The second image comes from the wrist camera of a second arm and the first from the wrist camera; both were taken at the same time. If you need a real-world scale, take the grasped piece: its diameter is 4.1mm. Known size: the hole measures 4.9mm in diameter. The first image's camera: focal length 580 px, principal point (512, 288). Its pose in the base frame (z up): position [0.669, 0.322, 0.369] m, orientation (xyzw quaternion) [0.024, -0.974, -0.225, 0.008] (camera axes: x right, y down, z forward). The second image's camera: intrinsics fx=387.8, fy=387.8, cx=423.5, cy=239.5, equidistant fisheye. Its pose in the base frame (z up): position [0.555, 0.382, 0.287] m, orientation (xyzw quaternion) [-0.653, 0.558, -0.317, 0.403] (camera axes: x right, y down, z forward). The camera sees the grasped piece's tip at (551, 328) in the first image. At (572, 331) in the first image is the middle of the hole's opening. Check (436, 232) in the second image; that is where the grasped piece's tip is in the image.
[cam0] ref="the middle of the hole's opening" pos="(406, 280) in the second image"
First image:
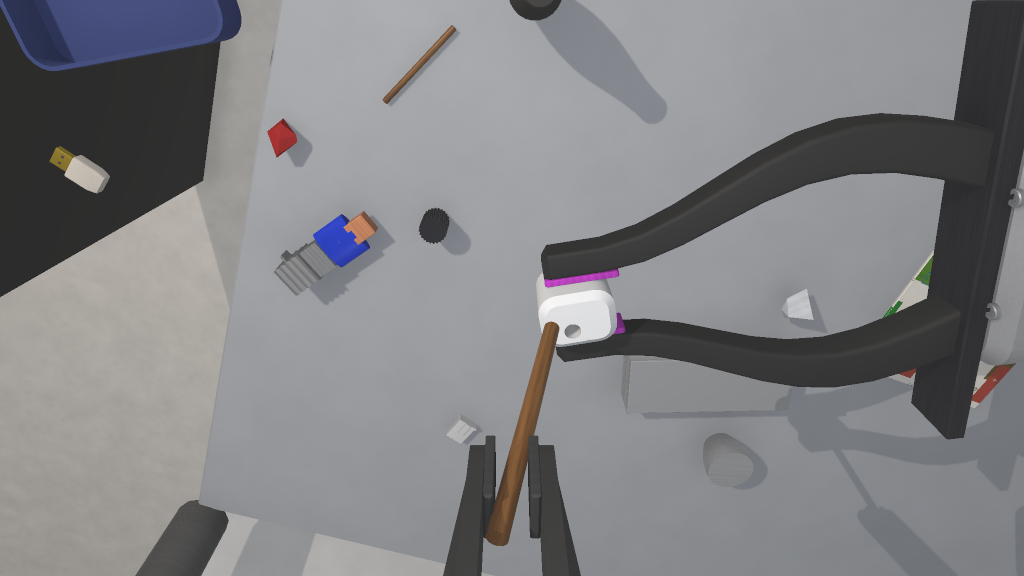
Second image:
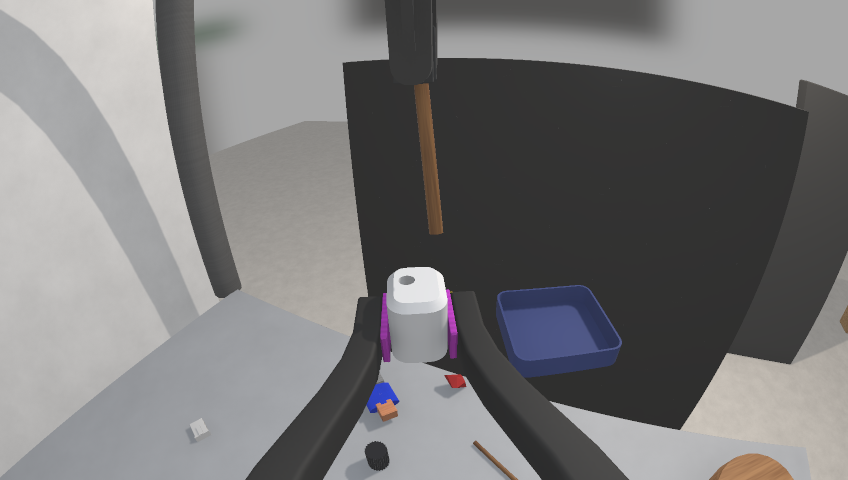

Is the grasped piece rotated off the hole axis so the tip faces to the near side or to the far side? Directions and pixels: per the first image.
Near side
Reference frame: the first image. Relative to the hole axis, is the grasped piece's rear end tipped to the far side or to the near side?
Far side
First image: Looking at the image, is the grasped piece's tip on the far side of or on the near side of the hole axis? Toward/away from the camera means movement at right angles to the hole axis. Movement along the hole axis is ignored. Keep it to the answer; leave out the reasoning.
Near side
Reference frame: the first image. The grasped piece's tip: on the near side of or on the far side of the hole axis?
Near side
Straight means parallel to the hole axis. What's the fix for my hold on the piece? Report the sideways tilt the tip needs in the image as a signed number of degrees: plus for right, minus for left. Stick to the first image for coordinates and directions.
-13°
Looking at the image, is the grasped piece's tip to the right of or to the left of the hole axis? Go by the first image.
Left
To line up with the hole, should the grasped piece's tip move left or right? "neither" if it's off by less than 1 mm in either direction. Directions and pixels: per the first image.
Right
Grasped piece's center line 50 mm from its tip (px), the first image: (513, 475)
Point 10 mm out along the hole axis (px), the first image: (576, 349)
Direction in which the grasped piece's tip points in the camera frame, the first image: [0.21, -0.51, 0.83]
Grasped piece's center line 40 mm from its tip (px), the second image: (422, 93)
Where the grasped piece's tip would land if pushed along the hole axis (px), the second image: (437, 268)
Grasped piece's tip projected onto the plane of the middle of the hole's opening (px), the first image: (549, 306)
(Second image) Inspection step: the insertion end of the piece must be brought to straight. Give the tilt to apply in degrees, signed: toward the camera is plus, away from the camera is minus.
-13°
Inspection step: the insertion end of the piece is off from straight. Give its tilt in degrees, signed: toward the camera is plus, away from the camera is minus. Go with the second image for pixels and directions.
13°
